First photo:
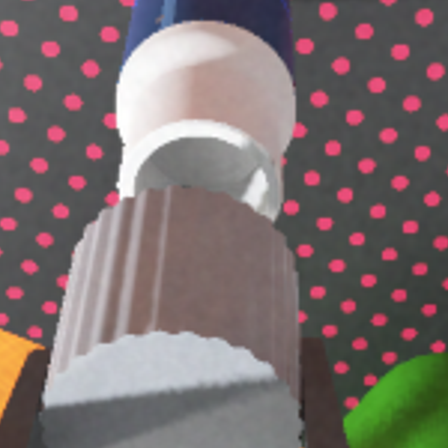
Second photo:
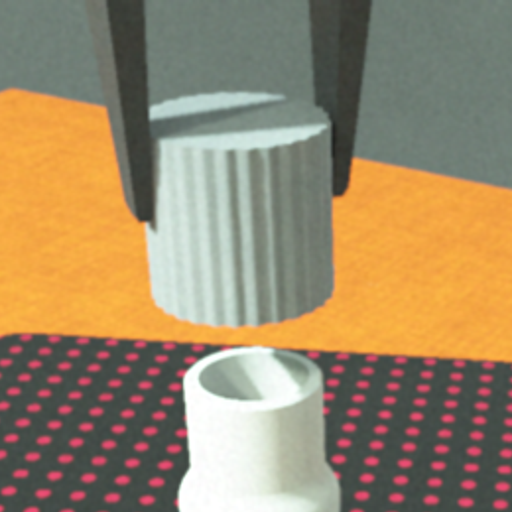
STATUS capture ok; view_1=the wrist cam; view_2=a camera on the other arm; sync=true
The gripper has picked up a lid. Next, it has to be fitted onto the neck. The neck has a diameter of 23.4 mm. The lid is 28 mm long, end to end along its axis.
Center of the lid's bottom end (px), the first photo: [185, 280]
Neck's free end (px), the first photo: [200, 194]
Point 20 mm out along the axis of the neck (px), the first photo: [195, 278]
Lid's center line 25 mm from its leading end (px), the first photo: [174, 411]
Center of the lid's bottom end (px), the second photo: [244, 289]
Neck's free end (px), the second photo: [253, 376]
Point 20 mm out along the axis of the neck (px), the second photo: [247, 267]
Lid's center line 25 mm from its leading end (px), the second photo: [235, 141]
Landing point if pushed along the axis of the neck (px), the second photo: [249, 383]
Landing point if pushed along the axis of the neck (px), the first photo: [191, 208]
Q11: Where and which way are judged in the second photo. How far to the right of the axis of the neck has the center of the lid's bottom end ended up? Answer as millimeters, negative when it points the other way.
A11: -0.8
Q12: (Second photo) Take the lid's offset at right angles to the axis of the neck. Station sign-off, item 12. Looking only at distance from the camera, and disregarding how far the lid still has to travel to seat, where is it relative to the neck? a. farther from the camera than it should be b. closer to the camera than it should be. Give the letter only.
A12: b
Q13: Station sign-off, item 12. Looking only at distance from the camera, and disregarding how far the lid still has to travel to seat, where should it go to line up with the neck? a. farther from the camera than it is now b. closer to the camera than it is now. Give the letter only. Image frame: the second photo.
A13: a
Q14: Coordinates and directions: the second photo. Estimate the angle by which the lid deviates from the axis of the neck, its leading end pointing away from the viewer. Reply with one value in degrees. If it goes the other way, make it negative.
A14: 0
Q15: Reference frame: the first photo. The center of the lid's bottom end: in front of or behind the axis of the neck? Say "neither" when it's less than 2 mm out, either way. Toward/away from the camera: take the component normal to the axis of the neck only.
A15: Behind
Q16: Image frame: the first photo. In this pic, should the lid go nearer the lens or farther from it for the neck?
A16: Nearer
